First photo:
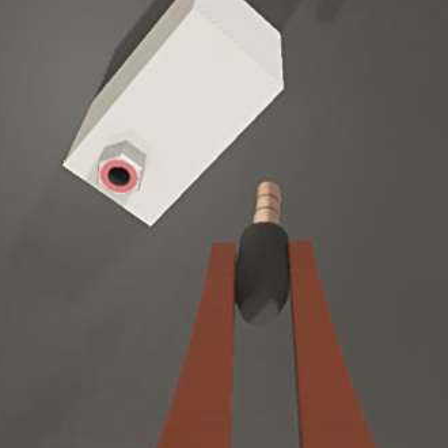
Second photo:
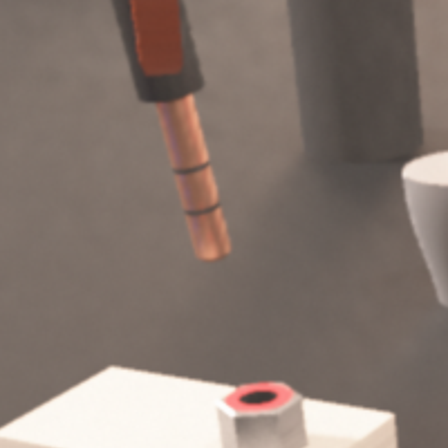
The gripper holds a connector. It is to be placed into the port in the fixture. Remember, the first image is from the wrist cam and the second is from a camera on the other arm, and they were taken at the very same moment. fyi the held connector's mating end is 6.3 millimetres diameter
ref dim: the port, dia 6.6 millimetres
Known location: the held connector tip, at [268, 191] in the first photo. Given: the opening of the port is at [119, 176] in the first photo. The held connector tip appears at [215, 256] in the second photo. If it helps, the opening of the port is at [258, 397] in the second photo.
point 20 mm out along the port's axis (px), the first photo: [106, 214]
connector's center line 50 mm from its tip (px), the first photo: [261, 288]
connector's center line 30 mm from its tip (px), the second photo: [171, 91]
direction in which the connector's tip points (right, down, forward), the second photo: [0.17, 0.84, 0.52]
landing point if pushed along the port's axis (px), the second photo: [222, 313]
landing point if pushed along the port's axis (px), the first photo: [268, 172]

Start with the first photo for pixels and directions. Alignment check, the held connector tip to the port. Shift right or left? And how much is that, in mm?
left, 40.8 mm

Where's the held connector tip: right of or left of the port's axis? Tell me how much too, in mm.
right, 40.8 mm

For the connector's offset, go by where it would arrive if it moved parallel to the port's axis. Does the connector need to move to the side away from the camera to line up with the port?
Yes

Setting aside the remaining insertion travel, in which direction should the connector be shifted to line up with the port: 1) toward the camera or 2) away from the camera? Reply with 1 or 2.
2

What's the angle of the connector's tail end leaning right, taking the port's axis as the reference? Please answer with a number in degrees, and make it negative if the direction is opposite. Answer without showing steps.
-3

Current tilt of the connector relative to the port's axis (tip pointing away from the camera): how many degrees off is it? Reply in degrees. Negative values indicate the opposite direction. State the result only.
6

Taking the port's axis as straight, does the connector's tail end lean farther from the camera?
no

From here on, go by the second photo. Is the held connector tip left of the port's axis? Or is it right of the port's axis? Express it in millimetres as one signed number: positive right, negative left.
-4.0

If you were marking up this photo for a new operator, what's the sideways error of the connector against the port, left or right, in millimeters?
Left, 4.0 mm

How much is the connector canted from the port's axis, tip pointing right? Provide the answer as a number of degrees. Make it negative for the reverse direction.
7

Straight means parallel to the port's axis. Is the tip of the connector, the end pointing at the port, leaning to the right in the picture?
Yes
